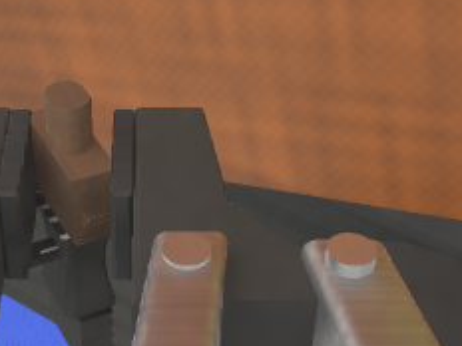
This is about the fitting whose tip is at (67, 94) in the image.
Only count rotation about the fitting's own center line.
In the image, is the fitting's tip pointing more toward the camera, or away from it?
toward
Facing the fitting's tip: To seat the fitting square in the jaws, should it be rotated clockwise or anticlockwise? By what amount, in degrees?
26° clockwise
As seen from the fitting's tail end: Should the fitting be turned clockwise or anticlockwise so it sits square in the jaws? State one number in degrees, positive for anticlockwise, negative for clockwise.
26
